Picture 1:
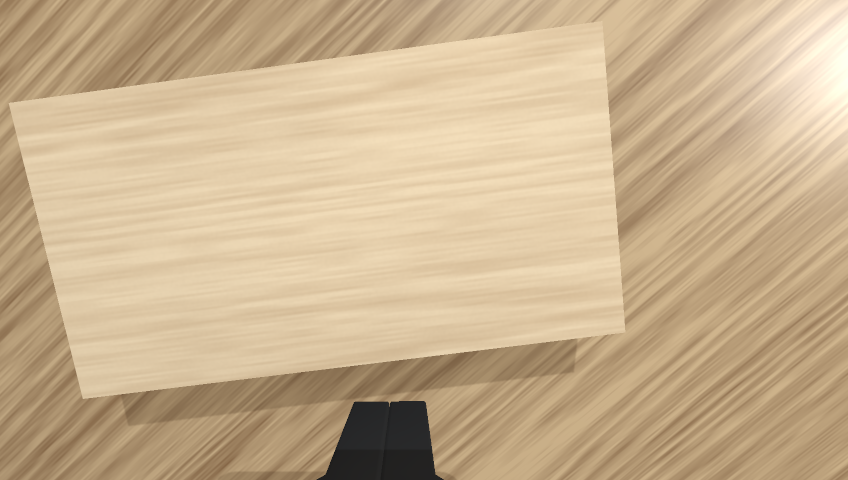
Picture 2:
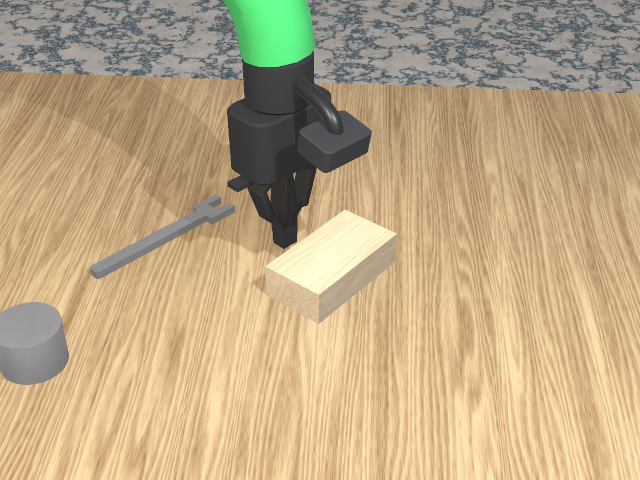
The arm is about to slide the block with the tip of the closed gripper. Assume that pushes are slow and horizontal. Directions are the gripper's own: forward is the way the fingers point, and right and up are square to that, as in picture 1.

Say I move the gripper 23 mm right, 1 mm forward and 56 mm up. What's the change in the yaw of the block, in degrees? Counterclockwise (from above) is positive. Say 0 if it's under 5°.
32
